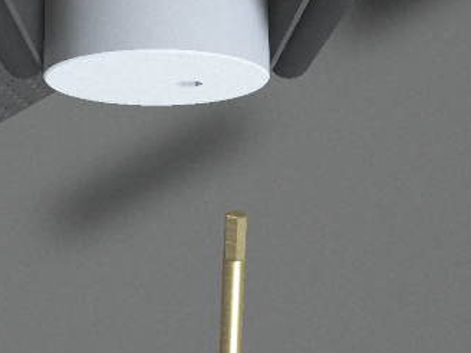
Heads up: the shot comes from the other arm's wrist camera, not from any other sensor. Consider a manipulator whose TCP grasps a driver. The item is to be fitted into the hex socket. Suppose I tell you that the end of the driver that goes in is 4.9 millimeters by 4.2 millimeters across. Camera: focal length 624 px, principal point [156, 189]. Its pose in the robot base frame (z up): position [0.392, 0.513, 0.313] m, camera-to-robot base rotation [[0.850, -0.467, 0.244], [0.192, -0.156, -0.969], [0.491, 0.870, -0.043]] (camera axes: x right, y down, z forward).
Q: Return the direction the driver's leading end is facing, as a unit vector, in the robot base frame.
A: [0.38, 0.42, -0.82]
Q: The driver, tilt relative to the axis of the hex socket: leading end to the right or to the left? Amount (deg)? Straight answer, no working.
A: 2° right
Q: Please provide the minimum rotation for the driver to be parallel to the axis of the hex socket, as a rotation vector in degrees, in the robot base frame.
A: [-17, -4, -10]
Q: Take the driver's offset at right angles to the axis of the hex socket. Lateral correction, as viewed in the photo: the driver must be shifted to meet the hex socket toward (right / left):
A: Left
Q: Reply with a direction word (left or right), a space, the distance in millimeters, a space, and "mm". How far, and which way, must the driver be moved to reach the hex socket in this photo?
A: left 9 mm
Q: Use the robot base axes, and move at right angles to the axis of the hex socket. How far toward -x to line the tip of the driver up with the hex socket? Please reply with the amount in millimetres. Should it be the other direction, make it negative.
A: 12
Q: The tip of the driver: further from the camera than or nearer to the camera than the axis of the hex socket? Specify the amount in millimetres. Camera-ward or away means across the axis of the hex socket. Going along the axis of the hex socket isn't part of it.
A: 13 mm further
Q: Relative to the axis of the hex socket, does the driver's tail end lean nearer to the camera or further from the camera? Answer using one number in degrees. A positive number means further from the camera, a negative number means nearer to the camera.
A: 20
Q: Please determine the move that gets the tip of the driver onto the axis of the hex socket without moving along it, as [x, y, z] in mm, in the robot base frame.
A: [-11.5, 10.0, -5.3]
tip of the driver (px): [235, 213]
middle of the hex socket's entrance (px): [188, 83]
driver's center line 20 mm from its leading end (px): [232, 299]
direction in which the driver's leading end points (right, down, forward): [0.00, -0.96, -0.28]
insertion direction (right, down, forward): [0.00, -1.00, 0.07]
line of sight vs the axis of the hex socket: 77°
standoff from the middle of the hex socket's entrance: 25 mm
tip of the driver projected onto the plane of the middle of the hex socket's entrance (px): [234, 97]
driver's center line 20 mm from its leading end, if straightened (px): [236, 308]
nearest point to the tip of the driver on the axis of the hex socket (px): [189, 211]
